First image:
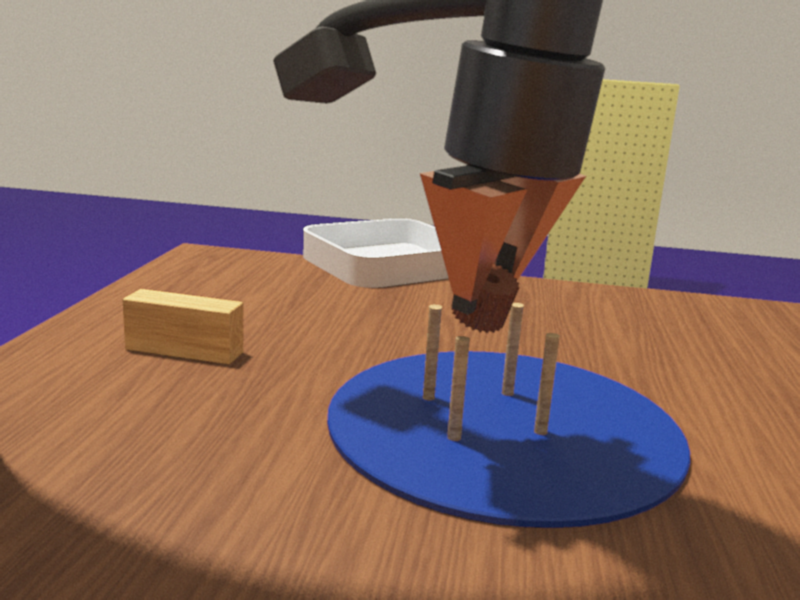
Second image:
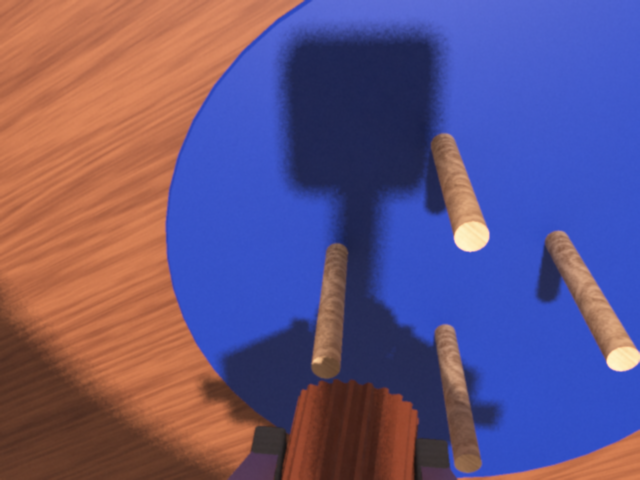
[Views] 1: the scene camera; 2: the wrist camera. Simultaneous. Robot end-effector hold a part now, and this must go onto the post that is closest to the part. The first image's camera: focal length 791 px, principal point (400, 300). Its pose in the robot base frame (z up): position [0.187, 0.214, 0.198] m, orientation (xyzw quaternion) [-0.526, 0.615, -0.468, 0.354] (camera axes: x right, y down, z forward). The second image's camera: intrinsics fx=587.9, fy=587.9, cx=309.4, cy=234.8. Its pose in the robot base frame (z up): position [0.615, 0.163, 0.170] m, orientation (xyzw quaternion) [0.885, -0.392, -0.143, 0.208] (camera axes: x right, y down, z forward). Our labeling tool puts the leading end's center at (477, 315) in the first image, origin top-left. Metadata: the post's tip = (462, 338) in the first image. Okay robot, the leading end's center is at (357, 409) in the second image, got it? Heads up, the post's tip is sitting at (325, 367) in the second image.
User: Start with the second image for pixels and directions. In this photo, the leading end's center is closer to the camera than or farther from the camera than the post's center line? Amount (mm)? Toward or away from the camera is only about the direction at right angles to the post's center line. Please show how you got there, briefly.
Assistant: The second image: leading end at (357, 409), post at (325, 367)
The first image: leading end at (477, 315), post at (462, 338)
Let g be the gap along the axis, d the offset away from the second image's camera, and s the offset to the right in the second image
s ≈ 8.1 mm
In the second image it looks 8.6 mm out along the axis: 0.66 g + 0.75 d - 0.03 s = 8.6
In the first image it looks 11.9 mm out along the axis: 0.94 g - 0.19 d + 0.29 s = 11.9
Solving: g = 10.6 mm, d = 2.4 mm
Final answer: 2.4 mm farther
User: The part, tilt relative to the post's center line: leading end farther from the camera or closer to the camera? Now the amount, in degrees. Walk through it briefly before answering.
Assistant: Leading end at (357, 409)
10 mm back along its center line: (351, 452)
If it were straight, that would be at (356, 444)
The difference has a component of 10.8 px farther from the camera
At about 3.25 px/mm, that's 10.8 / 3.25 = 3.3 mm
Its rear end leans asin(3.3 / 10) = 19° that way, so its leading end points closer to the camera
Final answer: 19 degrees closer
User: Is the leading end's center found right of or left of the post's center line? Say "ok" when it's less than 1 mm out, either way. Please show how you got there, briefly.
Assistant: Leading end at (357, 409), post at (325, 367)
Gap along the axis ≈ 10.7 mm
Pushed straight on, it lands at (358, 377)
Its miss has a component of 33.2 px right
Scale that way ≈ 4.11 px/mm
Offset = 33.2 / 4.11 = 8.1 mm
Final answer: Right
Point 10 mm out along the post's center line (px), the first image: (464, 319)
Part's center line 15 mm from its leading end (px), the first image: (487, 291)
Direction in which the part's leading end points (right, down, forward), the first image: [-0.25, 0.79, 0.56]
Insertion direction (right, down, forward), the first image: [-0.06, 0.95, 0.31]
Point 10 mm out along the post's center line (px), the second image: (322, 397)
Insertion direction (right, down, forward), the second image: [0.09, -0.48, 0.87]
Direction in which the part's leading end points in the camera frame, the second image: [0.19, -0.73, 0.65]
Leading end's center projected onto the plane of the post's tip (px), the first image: (476, 335)
